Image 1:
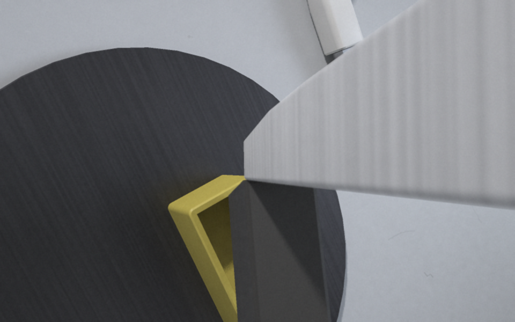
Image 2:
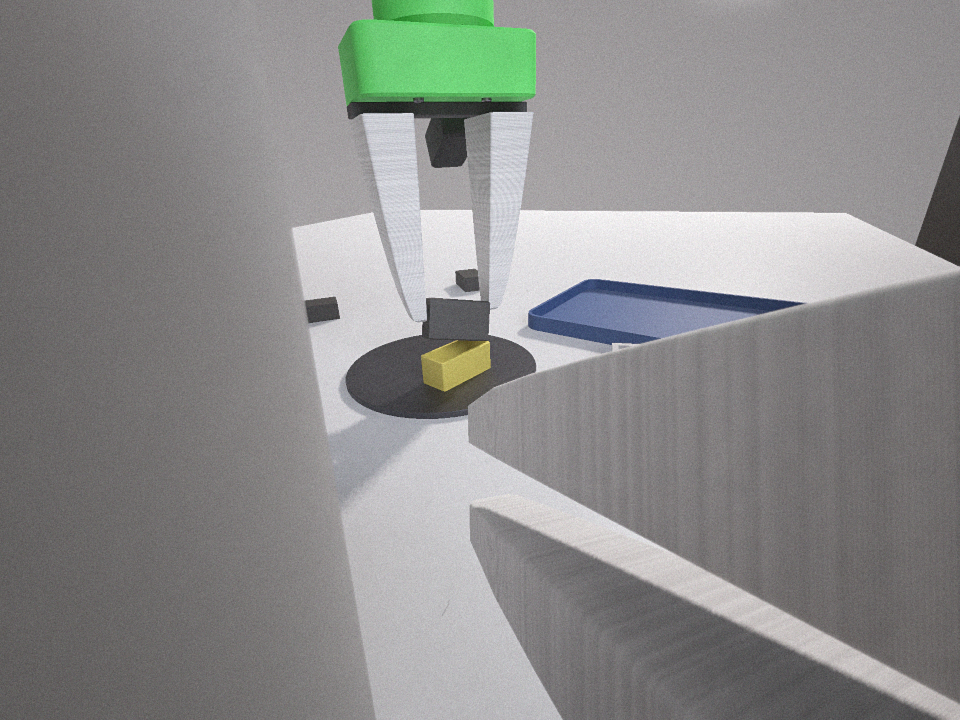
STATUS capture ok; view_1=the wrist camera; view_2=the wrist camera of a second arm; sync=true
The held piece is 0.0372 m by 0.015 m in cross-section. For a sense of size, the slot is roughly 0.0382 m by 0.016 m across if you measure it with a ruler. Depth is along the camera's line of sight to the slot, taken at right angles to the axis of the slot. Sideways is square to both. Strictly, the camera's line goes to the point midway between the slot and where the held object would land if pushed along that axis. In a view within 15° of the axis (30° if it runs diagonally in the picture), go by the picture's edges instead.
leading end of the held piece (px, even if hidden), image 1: [264, 270]
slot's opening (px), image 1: [255, 264]
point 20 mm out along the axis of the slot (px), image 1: [297, 282]
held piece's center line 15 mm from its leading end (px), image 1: [278, 271]
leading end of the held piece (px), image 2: [455, 339]
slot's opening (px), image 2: [456, 348]
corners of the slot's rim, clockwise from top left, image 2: [423, 355], [468, 336], [486, 341], [442, 362]
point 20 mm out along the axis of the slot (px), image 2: [454, 317]
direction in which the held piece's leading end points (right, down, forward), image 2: [-0.05, 0.99, 0.09]
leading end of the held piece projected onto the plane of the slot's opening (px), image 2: [455, 348]
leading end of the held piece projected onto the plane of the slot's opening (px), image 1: [253, 265]

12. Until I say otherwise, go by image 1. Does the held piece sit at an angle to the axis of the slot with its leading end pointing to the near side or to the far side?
far side

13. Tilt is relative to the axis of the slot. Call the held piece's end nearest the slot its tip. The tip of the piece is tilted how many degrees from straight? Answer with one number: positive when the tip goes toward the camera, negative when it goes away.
-19°

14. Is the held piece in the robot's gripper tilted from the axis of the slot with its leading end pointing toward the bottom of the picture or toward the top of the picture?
down

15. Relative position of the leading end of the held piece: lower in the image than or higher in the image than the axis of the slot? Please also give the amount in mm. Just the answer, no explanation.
0.4 mm lower

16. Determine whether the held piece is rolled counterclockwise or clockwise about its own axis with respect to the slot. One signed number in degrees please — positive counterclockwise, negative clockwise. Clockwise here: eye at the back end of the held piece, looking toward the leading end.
-25

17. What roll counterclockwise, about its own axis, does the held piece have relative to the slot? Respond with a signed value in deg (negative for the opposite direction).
-25
